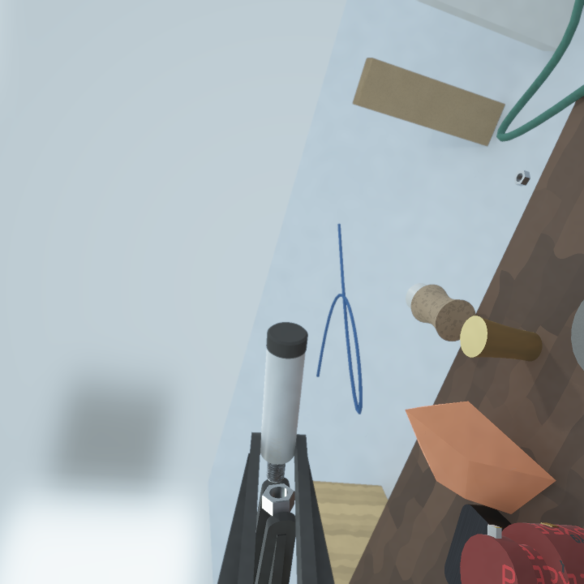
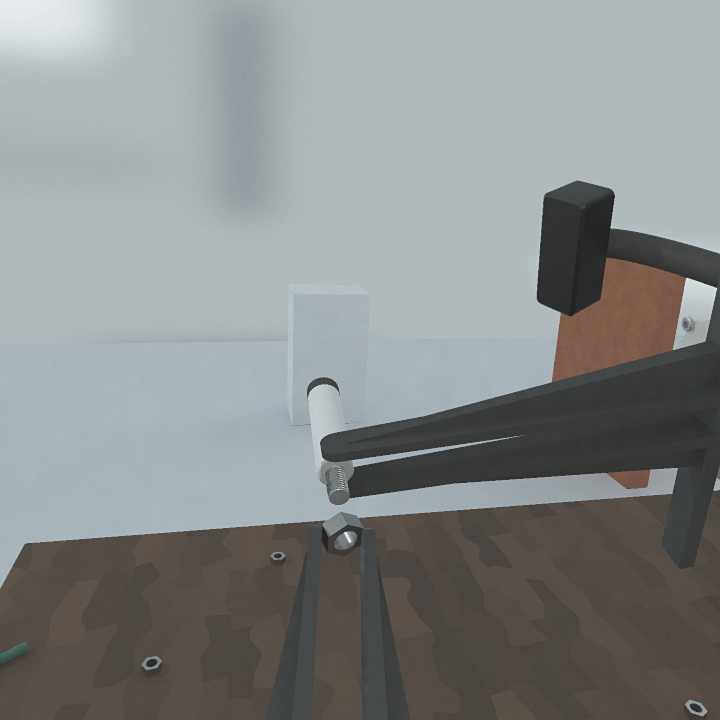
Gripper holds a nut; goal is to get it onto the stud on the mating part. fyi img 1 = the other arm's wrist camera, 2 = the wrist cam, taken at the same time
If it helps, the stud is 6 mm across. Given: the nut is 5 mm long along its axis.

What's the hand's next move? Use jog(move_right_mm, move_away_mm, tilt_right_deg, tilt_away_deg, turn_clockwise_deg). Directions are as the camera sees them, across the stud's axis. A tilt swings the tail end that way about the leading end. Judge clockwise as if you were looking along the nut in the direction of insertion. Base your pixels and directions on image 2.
jog(1.3, -1.6, -15, -3, 0)
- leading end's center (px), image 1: (278, 492)
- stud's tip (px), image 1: (275, 476)
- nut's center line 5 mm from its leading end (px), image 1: (278, 505)
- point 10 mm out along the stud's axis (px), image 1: (273, 497)
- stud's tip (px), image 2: (339, 497)
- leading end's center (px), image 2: (338, 526)
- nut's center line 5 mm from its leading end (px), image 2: (345, 540)
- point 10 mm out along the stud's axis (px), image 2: (343, 523)
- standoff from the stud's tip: 9 mm
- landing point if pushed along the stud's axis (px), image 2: (335, 502)
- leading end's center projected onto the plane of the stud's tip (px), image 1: (280, 473)
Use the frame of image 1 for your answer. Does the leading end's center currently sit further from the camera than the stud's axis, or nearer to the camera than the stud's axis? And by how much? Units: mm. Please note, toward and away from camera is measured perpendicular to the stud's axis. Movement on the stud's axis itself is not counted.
1 mm further
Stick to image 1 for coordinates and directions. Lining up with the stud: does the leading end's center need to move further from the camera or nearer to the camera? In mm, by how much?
1 mm nearer
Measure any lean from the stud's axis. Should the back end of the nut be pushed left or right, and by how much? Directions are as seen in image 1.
Left, 4°
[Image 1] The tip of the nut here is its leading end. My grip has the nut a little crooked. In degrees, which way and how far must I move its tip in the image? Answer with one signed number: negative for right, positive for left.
-4°
